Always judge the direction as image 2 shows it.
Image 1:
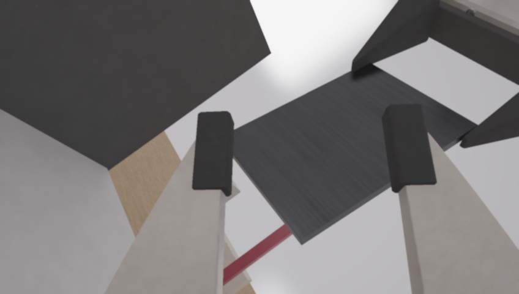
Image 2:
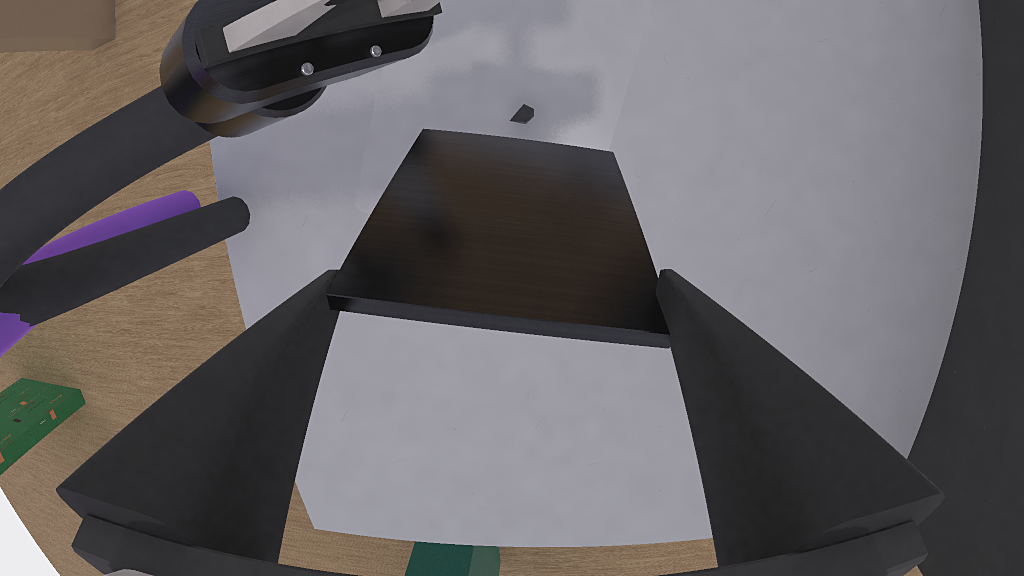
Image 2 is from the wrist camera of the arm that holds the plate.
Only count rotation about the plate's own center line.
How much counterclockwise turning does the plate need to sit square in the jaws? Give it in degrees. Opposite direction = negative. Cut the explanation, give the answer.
6
